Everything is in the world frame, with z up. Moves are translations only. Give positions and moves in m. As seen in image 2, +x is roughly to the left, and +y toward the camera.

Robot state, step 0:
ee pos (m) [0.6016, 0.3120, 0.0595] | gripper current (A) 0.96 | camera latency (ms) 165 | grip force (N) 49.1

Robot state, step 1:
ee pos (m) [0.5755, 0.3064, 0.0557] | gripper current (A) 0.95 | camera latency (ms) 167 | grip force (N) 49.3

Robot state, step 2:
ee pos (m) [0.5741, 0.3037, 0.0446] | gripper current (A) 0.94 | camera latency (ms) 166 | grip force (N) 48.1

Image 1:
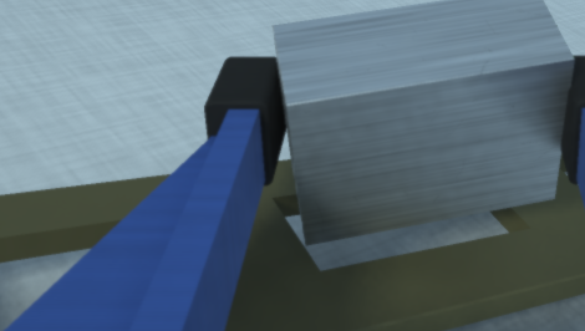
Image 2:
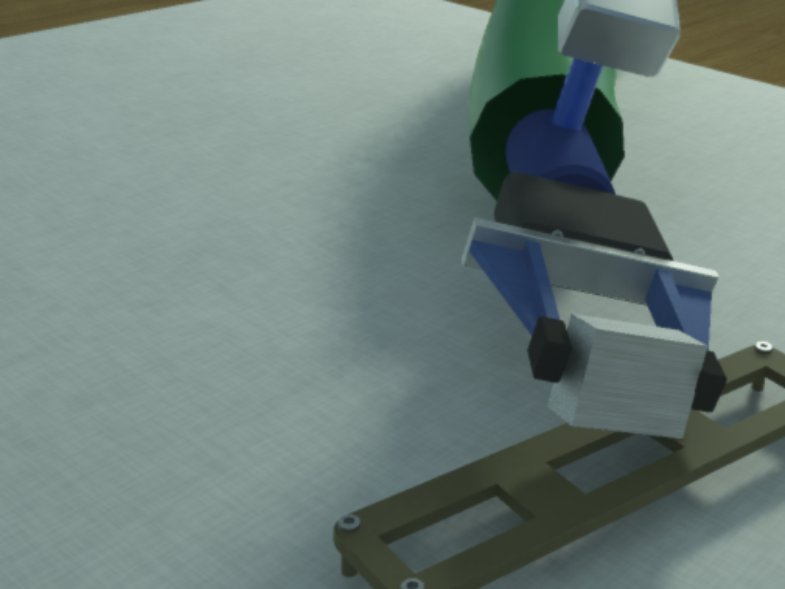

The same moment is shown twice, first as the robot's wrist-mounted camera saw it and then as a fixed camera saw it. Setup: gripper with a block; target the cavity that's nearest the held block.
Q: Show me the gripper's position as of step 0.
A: [0.6016, 0.3120, 0.0595]
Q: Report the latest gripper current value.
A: 0.94 A
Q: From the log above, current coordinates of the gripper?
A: [0.5741, 0.3037, 0.0446]
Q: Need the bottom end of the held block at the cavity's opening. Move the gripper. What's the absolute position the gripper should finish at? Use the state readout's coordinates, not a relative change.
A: [0.5728, 0.3075, 0.0346]
